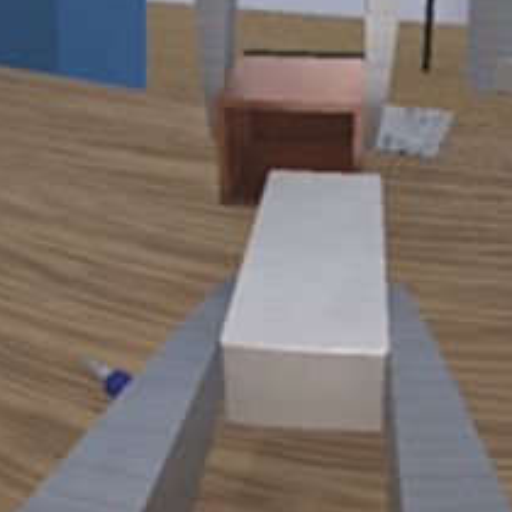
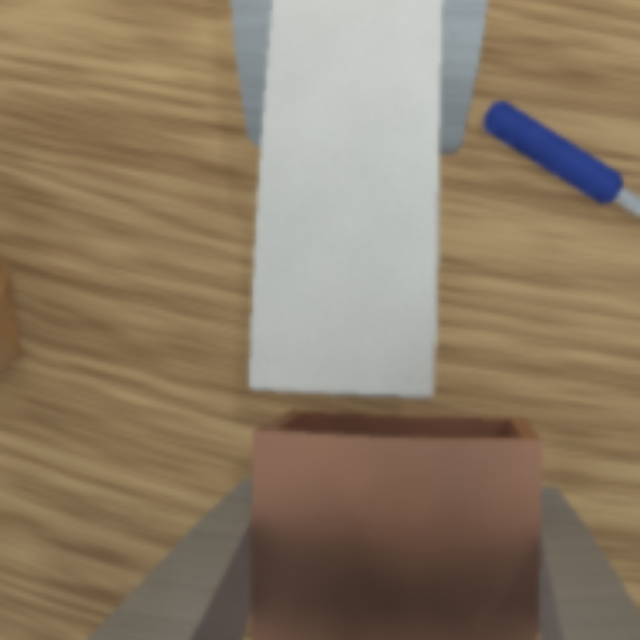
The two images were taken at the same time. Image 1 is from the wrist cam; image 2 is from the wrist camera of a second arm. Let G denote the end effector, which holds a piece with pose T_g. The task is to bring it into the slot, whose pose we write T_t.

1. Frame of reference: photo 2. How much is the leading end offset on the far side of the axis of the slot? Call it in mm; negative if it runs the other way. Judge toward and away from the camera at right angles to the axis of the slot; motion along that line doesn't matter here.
16.2

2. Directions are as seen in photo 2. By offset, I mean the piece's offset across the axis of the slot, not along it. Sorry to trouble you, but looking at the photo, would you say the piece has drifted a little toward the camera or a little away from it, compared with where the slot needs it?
away

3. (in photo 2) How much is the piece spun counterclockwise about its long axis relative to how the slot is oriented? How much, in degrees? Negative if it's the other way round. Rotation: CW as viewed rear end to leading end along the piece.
-1

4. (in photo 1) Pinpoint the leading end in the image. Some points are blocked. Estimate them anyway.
(324, 207)

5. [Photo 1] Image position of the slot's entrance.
(289, 157)

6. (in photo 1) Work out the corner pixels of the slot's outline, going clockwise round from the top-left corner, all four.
(224, 107), (354, 112), (352, 203), (228, 197)

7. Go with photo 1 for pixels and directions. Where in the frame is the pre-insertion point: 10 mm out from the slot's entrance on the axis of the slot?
(285, 171)

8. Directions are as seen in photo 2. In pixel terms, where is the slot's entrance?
(402, 425)

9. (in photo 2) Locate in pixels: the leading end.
(347, 390)

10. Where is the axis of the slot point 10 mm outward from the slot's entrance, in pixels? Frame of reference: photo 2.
(403, 371)

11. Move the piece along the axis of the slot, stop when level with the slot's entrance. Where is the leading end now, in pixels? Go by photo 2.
(347, 414)

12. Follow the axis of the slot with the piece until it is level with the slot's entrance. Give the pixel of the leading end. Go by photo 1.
(325, 200)
